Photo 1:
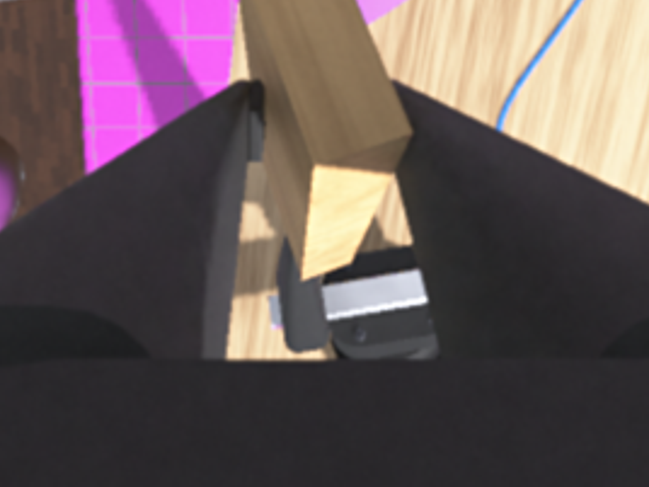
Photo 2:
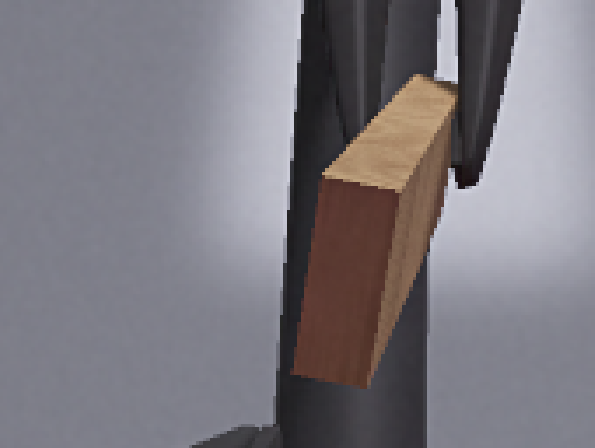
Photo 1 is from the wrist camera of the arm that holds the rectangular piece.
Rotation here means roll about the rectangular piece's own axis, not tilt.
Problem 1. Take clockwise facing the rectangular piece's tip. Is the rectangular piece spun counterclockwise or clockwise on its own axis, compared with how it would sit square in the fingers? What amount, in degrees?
clockwise, 19.2°
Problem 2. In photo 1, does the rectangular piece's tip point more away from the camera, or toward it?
away
